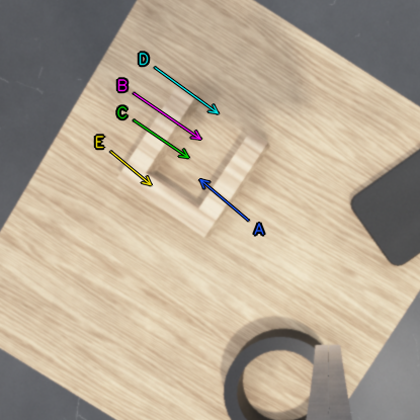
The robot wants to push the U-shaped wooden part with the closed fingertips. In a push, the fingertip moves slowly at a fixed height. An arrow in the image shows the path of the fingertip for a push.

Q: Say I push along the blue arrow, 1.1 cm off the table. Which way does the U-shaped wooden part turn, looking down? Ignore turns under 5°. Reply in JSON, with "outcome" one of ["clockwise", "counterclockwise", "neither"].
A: {"outcome": "neither"}
